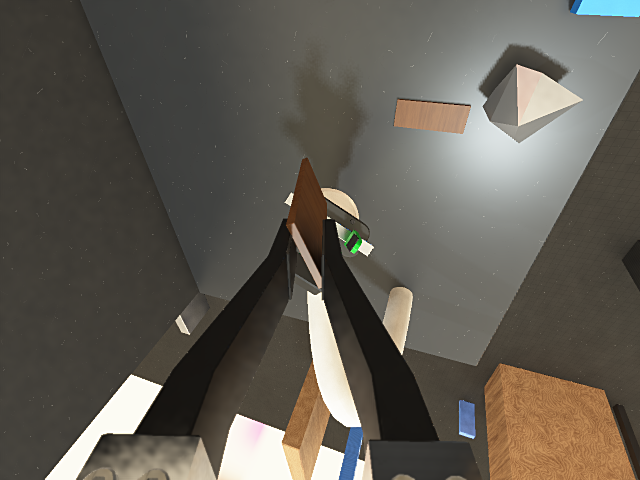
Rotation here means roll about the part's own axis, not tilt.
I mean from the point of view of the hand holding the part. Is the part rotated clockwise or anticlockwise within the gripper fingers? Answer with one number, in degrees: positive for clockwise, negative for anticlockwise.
-22
